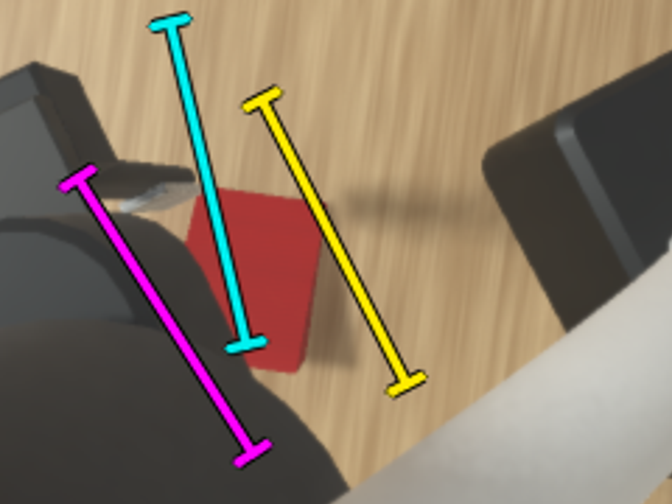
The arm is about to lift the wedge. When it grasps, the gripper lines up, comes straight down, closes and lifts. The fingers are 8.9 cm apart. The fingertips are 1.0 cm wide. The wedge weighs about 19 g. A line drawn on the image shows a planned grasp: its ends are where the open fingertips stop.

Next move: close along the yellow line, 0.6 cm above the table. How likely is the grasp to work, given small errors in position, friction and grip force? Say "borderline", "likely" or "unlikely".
unlikely
